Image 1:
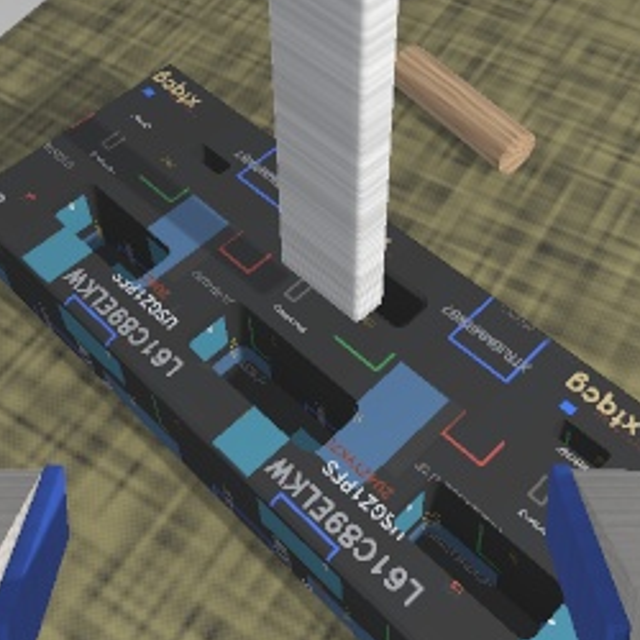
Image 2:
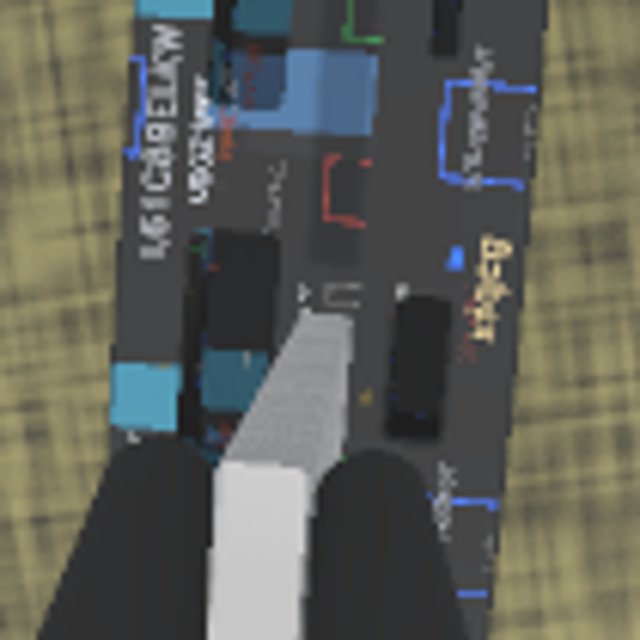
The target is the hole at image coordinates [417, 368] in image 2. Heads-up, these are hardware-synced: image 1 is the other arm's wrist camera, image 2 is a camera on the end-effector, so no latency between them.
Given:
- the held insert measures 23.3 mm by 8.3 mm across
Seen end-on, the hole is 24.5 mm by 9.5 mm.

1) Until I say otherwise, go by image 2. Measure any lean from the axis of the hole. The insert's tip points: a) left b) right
a

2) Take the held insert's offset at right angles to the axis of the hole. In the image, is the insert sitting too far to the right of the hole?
No

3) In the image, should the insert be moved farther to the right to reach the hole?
Yes

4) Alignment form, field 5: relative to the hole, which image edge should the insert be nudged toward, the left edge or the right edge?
Right edge
